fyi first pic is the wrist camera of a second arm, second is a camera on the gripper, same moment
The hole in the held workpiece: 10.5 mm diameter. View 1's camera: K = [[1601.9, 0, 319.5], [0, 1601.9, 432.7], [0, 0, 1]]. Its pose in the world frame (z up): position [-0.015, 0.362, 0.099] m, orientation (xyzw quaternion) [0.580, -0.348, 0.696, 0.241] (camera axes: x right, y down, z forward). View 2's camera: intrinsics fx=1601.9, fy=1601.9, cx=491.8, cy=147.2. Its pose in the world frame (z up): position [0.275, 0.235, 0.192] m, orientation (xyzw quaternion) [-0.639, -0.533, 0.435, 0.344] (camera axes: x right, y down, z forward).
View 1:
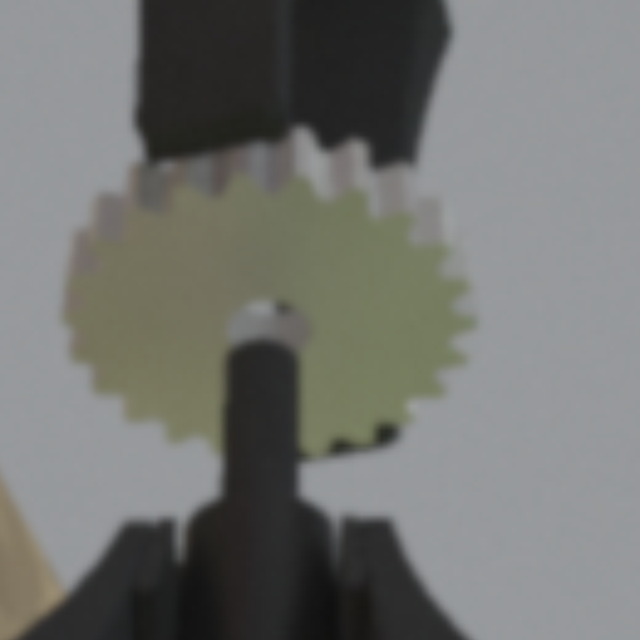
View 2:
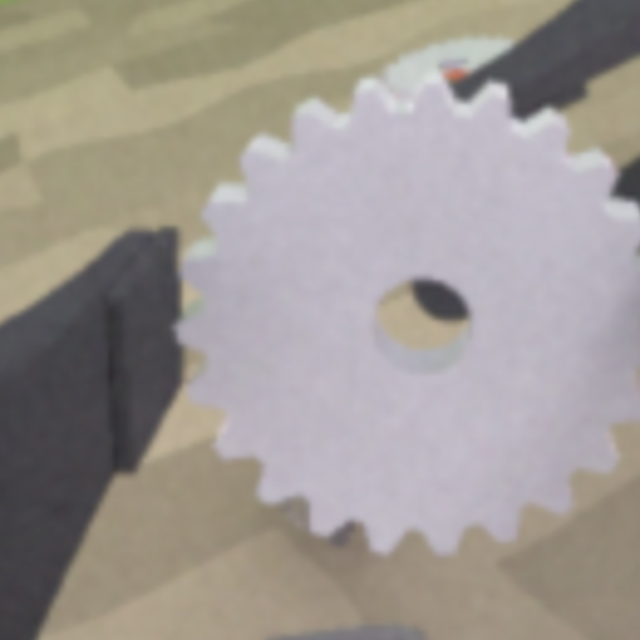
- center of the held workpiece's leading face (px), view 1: (270, 331)
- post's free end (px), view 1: (262, 354)
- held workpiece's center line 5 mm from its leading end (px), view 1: (270, 302)
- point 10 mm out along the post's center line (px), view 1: (263, 295)
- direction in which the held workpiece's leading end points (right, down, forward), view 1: [0.02, 0.77, -0.64]
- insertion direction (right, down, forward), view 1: [0.01, 0.76, -0.64]
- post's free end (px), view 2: (450, 288)
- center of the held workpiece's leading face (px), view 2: (424, 304)
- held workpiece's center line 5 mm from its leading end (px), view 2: (423, 318)
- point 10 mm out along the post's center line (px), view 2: (449, 314)
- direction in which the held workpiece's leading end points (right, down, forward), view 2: [-0.02, -0.19, 0.98]
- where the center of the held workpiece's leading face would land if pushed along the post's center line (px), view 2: (425, 287)
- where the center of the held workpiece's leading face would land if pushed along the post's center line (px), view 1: (269, 370)
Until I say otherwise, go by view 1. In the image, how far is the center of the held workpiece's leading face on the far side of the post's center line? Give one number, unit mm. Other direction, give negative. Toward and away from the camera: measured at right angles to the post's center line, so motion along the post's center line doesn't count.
3
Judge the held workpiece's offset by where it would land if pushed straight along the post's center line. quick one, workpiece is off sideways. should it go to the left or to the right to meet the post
to the left
